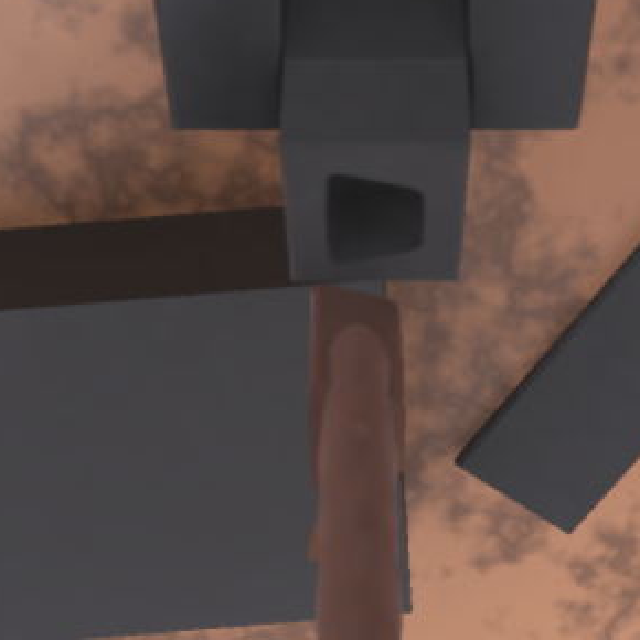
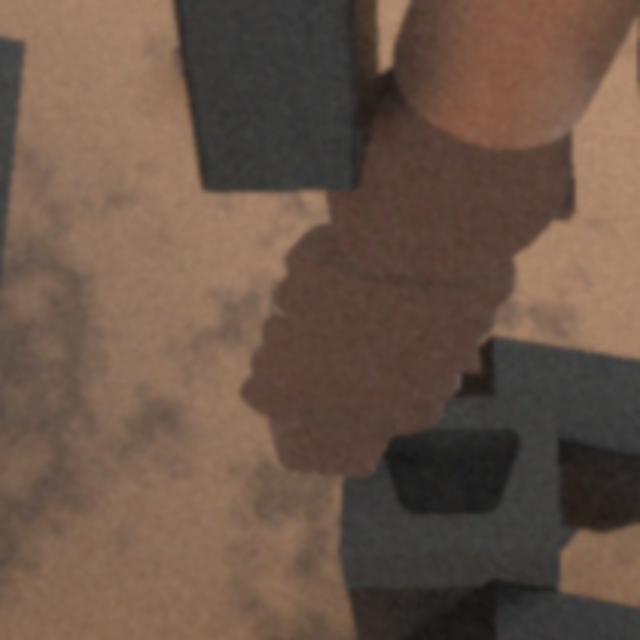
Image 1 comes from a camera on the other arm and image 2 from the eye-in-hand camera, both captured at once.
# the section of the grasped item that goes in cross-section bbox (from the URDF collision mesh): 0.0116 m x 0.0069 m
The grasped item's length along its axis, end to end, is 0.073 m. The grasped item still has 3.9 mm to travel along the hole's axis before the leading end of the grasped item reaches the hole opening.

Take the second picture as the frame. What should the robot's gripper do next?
Swing the grasped item's tail end 15 deg to the left and 4 deg away from the viewer, pivoting on its tip. Move the grasped item 9.8 mm to the right and 3.1 mm toward the viewer. Then slide it straight in.
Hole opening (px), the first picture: [375, 220]
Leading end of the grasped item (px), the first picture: [356, 334]
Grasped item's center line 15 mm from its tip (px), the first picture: [358, 497]
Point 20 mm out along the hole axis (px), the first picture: [375, 483]
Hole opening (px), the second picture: [450, 471]
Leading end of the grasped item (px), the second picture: [327, 436]
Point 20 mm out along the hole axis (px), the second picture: [441, 362]
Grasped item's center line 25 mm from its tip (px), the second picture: [388, 300]
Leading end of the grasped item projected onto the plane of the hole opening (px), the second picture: [331, 456]
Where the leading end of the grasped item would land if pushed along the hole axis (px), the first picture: [357, 290]
